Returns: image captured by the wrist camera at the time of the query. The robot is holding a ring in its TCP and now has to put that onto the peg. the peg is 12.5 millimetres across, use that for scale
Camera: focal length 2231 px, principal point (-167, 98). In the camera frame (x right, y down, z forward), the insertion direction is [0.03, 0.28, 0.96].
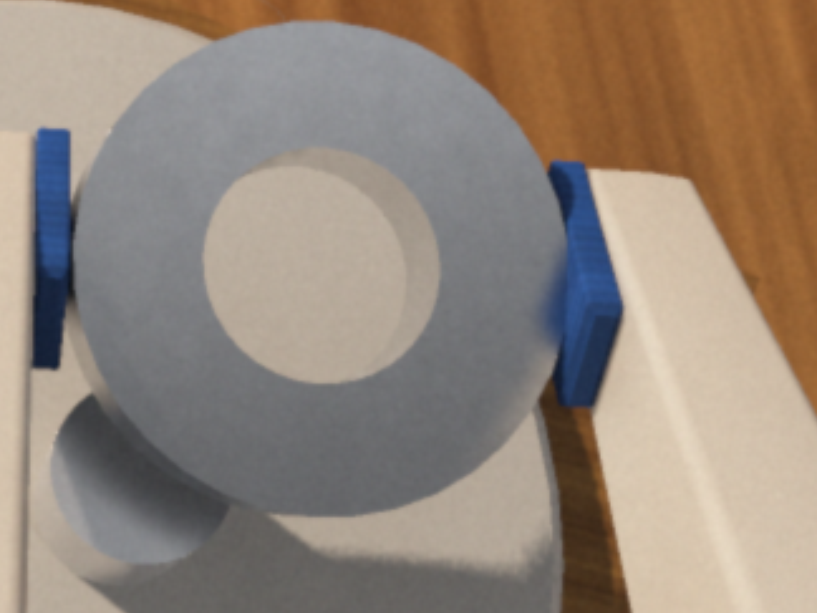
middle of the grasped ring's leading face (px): (294, 277)
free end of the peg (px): (142, 470)
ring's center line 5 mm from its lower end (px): (310, 269)
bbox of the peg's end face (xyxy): [50, 379, 235, 563]
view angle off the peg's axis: 9 deg
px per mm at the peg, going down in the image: 14.9
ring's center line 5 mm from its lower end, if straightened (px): (307, 261)
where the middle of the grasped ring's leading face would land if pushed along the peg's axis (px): (276, 299)
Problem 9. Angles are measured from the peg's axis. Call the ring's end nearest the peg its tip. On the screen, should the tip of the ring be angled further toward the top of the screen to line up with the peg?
No
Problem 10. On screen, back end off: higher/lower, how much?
Lower, 6°
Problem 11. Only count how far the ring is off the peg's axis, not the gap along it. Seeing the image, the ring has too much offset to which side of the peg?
The right
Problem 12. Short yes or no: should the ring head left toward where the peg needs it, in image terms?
Yes
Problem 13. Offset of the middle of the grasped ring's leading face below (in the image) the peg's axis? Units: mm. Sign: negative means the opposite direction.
-11.7
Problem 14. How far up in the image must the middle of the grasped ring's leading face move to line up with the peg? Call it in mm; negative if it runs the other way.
-11.7
